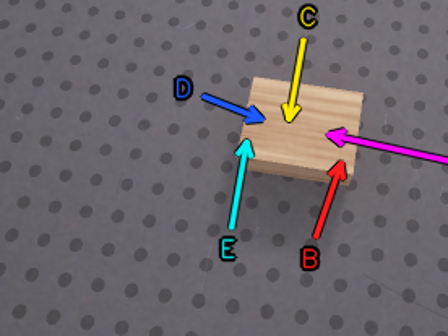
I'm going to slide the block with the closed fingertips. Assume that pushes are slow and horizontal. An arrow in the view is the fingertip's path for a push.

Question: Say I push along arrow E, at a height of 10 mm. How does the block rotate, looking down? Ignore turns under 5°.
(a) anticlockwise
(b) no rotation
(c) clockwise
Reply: c
